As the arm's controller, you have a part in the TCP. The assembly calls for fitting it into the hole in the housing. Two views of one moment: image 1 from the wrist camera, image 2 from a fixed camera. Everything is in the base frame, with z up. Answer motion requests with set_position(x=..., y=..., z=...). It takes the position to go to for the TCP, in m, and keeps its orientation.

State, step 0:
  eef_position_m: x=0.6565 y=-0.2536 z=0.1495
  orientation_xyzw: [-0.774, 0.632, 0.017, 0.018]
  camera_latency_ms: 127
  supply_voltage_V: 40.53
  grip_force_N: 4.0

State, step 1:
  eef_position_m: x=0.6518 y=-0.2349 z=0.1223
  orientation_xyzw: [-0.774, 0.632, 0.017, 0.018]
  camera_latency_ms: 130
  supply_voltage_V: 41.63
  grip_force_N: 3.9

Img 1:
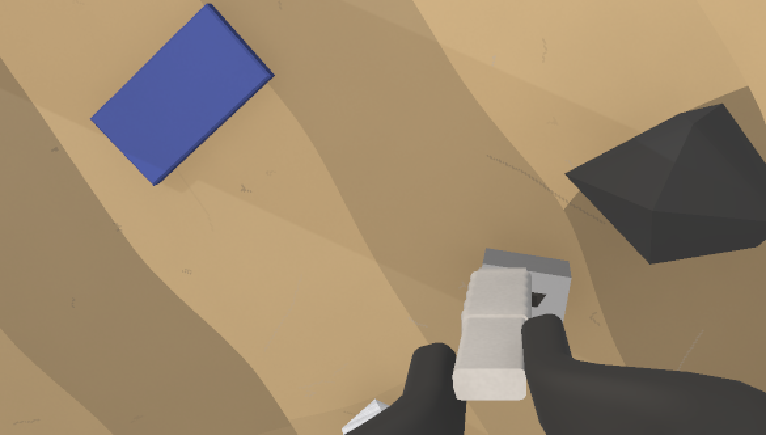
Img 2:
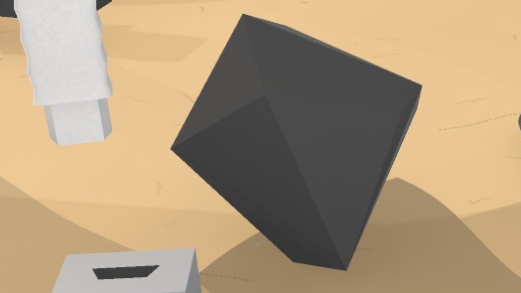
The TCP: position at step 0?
x=0.6565 y=-0.2536 z=0.1495
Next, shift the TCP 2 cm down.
set_position(x=0.6518, y=-0.2349, z=0.1023)
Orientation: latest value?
[-0.774, 0.632, 0.017, 0.018]
